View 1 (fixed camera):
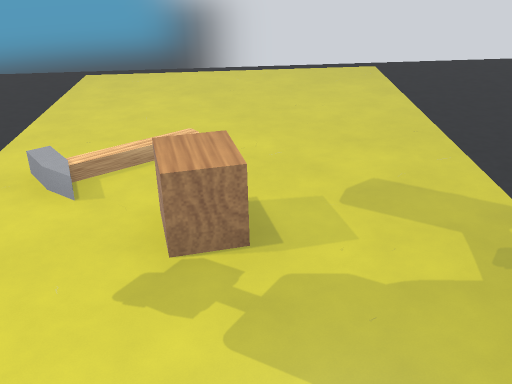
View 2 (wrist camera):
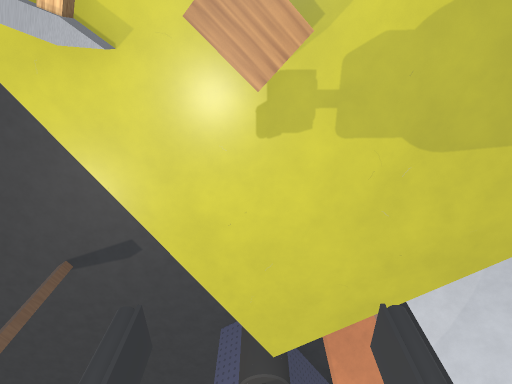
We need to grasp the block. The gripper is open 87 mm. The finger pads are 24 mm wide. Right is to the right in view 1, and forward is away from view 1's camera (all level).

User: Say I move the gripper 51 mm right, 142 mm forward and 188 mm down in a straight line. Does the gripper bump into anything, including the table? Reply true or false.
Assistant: true
